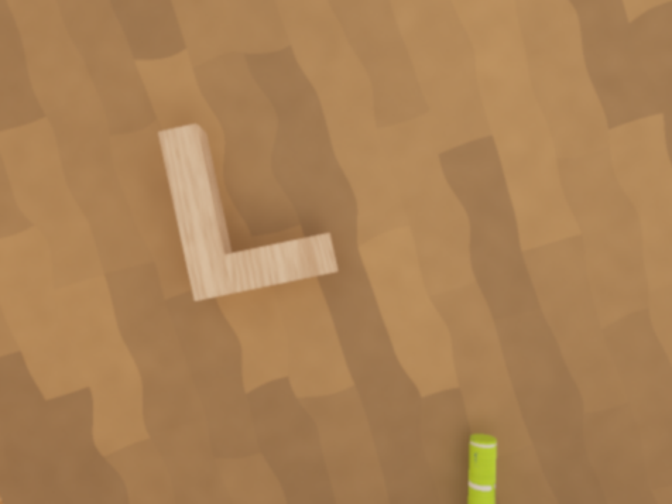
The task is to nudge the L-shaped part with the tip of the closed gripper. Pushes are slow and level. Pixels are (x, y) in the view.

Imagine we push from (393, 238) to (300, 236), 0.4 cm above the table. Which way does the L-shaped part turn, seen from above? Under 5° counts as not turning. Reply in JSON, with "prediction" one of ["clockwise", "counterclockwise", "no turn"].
{"prediction": "no turn"}
